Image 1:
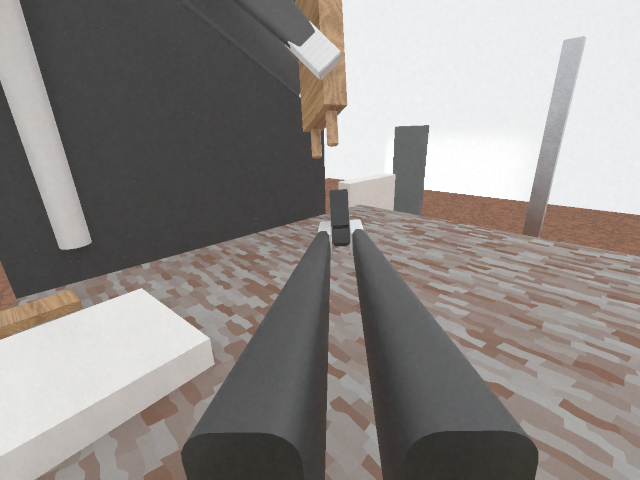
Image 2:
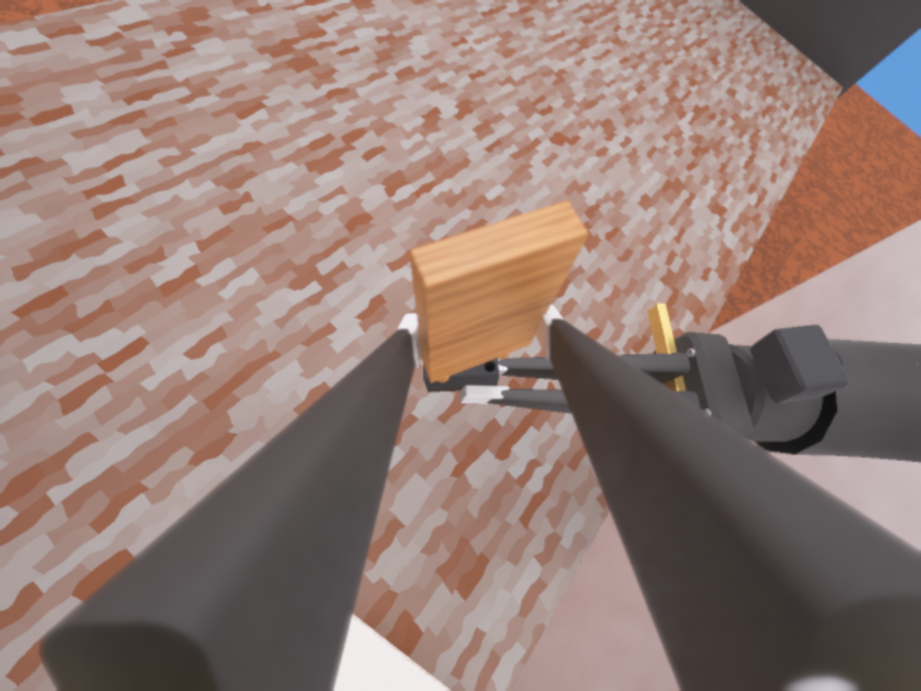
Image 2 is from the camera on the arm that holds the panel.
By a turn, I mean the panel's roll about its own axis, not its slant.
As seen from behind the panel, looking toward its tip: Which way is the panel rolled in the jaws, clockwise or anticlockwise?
Anticlockwise
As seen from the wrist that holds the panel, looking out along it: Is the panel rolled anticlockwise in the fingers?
Yes
